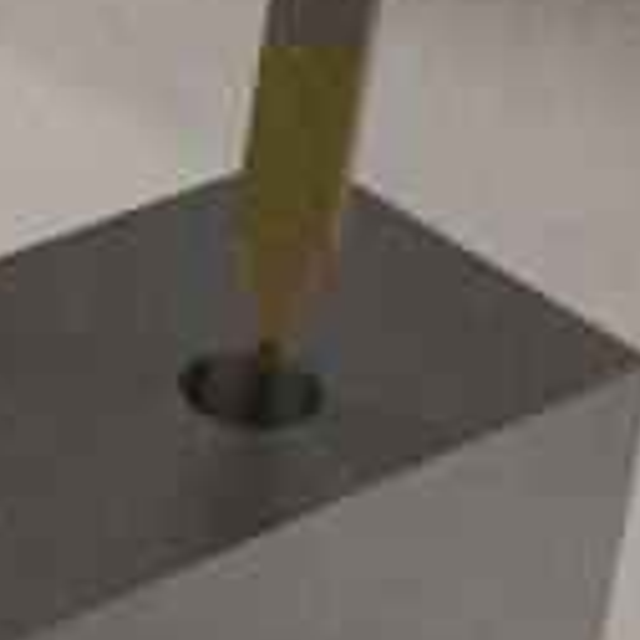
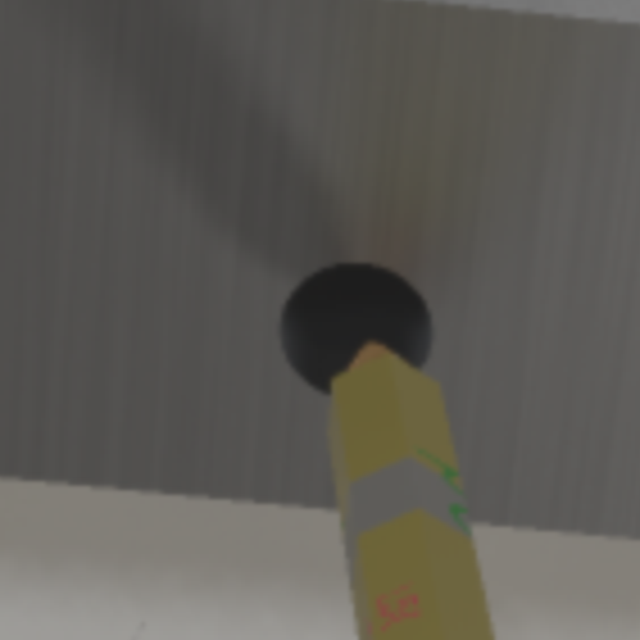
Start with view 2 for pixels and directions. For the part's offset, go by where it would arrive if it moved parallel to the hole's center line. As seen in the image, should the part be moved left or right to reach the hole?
Left

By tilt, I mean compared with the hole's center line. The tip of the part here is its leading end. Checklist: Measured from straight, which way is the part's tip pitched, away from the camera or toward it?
The tip is pitched 3° away from the camera.

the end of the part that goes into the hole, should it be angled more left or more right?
right

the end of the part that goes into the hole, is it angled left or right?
left

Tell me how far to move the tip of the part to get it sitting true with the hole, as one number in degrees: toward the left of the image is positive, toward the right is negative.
-6°
